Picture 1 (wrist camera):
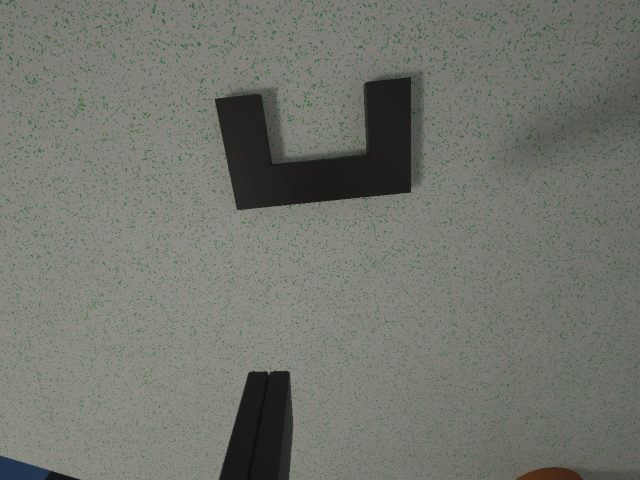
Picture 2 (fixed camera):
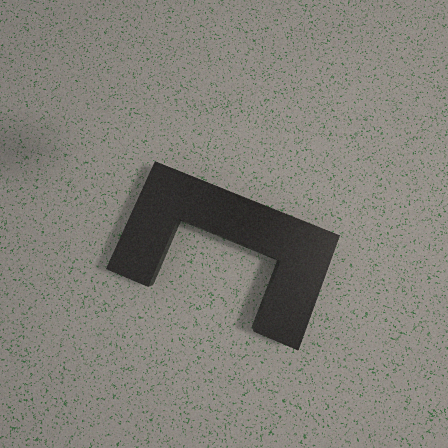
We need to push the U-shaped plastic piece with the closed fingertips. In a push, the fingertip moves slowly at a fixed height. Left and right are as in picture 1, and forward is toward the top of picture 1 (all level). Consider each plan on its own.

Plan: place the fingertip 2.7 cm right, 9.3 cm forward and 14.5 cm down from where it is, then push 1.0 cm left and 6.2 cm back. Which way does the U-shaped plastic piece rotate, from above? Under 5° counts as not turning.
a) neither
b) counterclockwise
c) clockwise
c

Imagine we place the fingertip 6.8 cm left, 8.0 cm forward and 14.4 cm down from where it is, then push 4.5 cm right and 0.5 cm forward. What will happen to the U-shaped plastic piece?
It slides, and turns clockwise by about 10° (seen from above).

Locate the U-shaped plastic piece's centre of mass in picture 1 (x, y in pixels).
(319, 158)

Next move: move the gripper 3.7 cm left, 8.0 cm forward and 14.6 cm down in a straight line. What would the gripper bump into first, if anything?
The U-shaped plastic piece

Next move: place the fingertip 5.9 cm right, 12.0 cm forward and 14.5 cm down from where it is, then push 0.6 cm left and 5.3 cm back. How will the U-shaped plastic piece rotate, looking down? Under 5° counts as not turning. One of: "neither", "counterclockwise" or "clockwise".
clockwise

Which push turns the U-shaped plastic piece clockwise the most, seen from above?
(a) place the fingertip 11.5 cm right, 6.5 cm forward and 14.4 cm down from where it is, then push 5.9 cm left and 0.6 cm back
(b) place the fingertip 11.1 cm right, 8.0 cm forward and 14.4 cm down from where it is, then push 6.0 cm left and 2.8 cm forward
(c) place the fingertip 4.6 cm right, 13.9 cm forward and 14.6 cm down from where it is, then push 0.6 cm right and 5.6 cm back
(c)
